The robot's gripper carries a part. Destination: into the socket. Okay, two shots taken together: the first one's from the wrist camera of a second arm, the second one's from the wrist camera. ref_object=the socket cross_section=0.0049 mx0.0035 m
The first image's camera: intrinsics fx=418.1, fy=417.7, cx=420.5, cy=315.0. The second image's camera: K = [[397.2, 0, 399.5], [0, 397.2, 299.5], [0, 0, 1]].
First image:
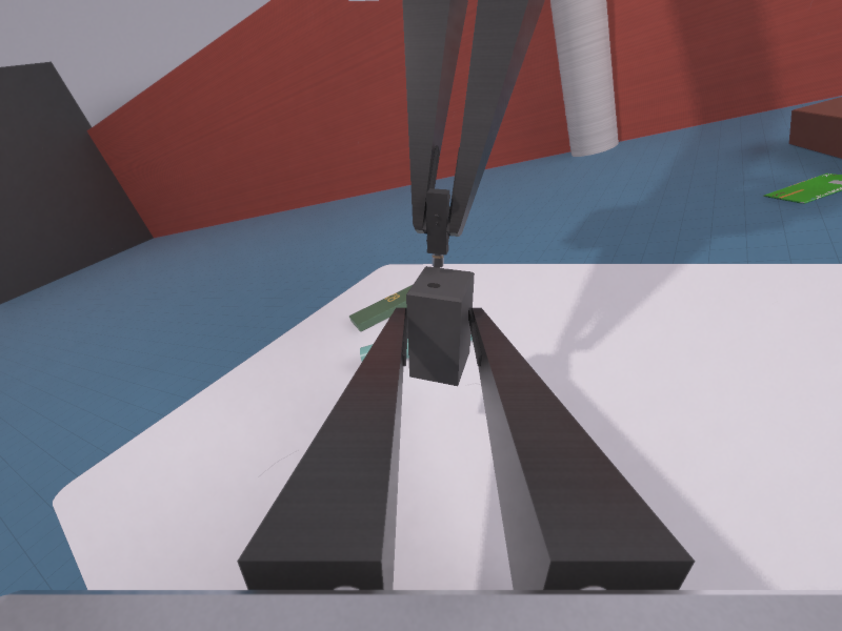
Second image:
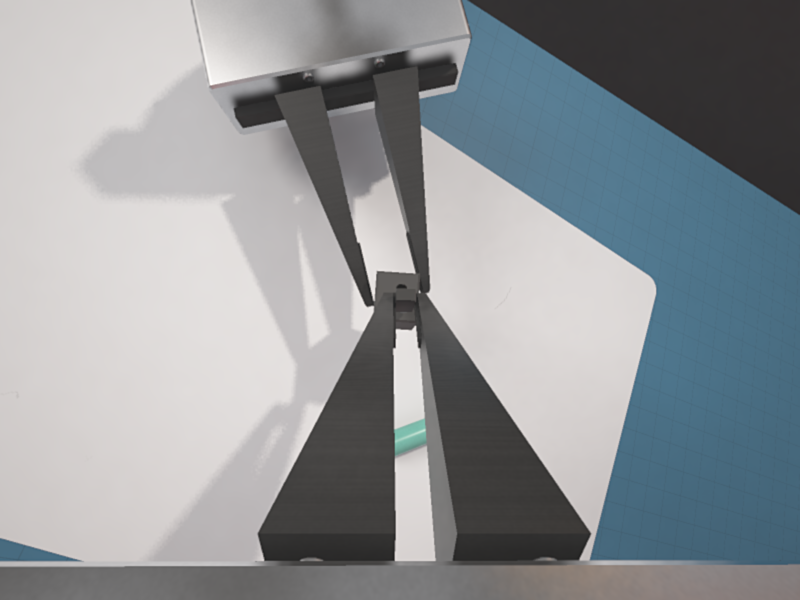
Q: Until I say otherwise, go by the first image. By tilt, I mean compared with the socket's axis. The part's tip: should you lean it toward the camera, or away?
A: toward
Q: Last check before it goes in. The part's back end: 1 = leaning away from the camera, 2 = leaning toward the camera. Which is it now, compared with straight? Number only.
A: 2
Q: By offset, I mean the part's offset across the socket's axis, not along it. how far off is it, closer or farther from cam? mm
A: farther, 10.0 mm
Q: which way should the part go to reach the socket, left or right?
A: left
